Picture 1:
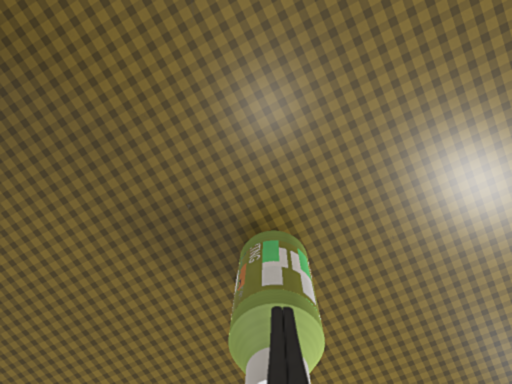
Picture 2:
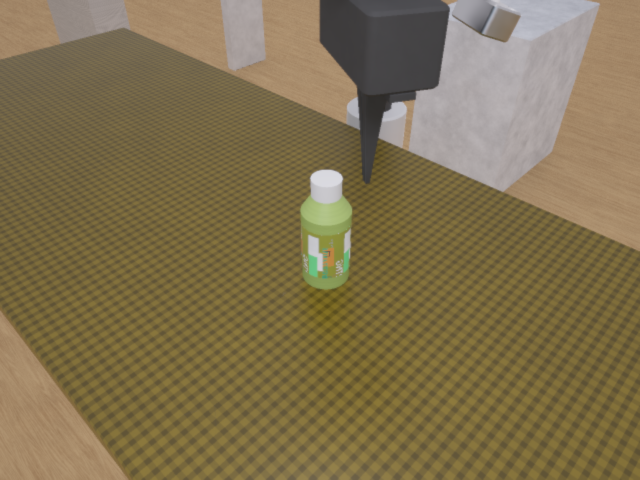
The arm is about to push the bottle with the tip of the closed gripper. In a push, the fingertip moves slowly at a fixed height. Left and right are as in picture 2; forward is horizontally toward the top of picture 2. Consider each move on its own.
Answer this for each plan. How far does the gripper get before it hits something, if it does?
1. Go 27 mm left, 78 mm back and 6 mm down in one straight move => All the way
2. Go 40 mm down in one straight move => All the way
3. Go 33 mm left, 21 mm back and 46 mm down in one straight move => About 25 mm
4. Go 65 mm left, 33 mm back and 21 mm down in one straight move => About 22 mm
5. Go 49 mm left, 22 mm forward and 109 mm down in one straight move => About 36 mm
